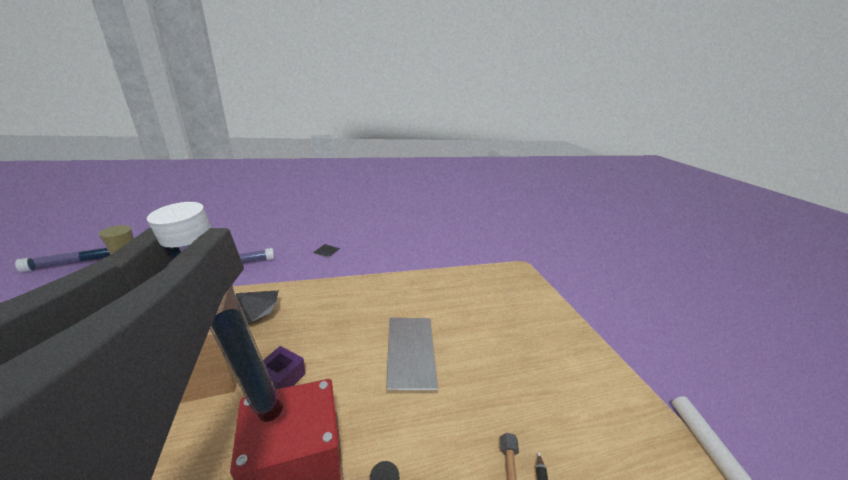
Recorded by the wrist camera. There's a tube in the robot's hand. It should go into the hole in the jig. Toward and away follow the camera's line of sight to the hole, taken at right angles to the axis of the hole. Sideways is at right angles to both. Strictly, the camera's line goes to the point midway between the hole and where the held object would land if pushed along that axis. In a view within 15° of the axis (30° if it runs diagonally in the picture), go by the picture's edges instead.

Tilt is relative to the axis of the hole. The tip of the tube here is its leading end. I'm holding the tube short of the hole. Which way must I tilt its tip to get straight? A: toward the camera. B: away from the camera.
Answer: B

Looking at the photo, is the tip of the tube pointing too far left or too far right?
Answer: It's pointing too far right.

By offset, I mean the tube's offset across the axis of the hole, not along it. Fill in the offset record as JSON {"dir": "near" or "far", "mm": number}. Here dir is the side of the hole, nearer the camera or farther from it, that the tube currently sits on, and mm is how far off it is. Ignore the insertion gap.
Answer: {"dir": "near", "mm": 16.7}

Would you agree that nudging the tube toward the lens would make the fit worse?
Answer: Yes

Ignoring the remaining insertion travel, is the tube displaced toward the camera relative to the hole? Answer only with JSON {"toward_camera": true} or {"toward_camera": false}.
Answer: {"toward_camera": true}
